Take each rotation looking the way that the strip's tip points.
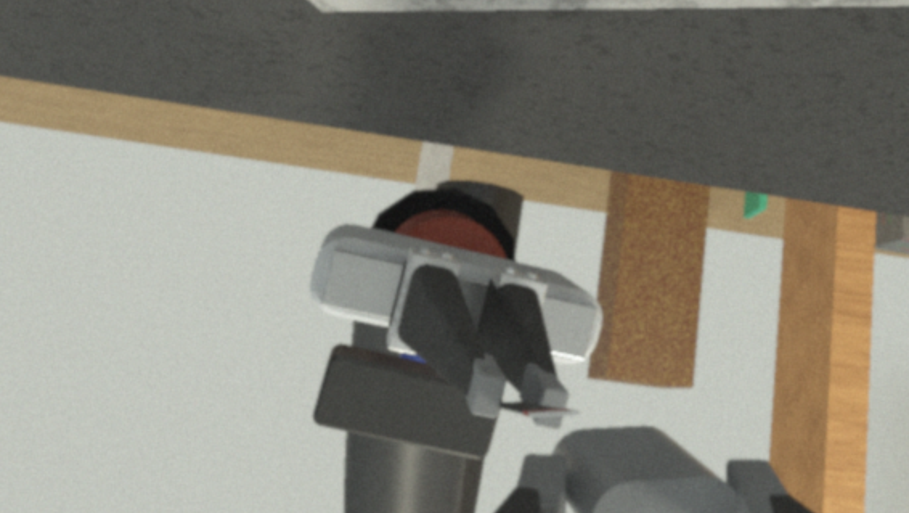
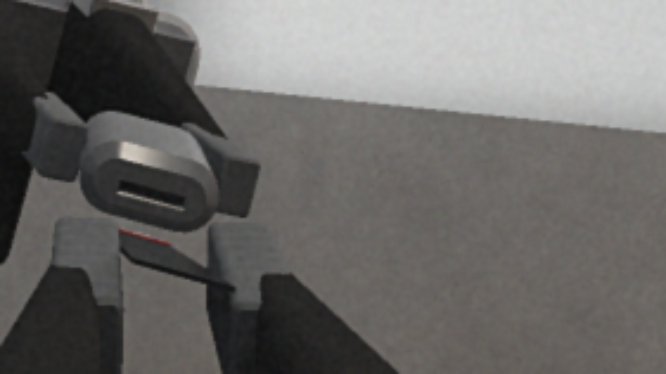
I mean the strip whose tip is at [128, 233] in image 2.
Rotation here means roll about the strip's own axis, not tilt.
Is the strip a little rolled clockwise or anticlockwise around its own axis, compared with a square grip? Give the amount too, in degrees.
clockwise, 13.6 degrees
